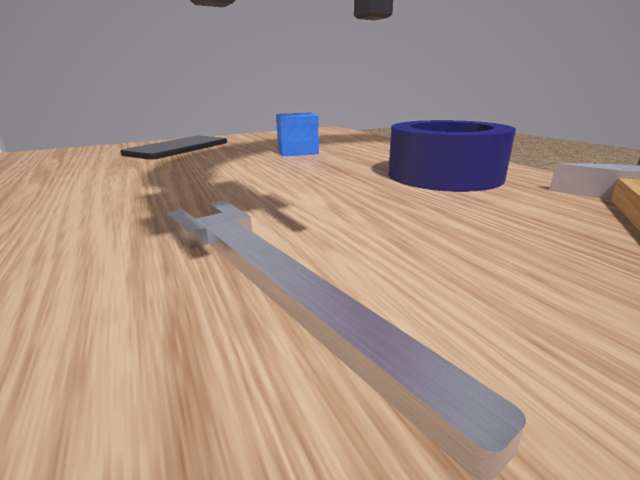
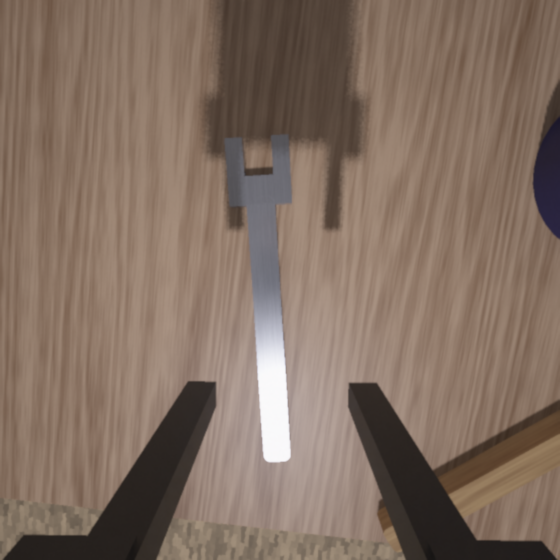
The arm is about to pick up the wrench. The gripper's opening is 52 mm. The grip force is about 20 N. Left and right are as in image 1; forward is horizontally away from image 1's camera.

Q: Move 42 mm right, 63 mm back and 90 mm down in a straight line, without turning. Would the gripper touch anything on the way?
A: No
